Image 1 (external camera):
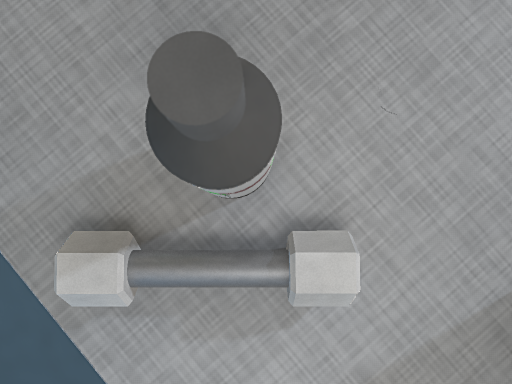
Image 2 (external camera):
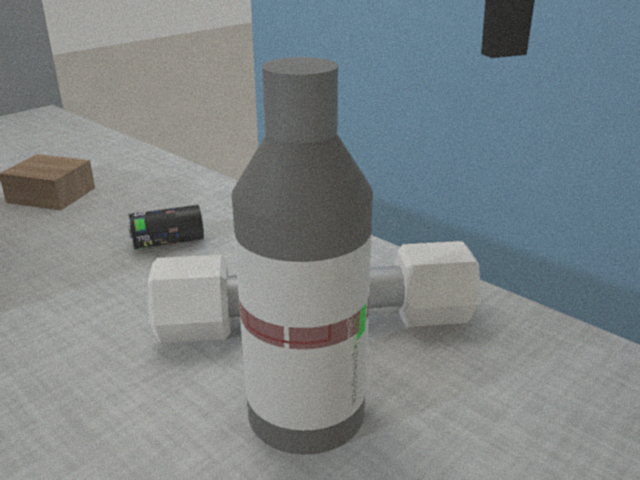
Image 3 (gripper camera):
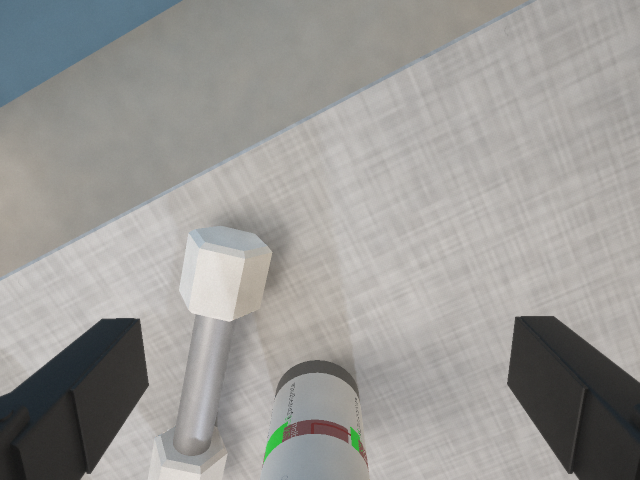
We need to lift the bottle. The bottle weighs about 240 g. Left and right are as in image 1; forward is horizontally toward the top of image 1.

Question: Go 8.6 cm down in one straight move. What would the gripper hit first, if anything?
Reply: Nothing
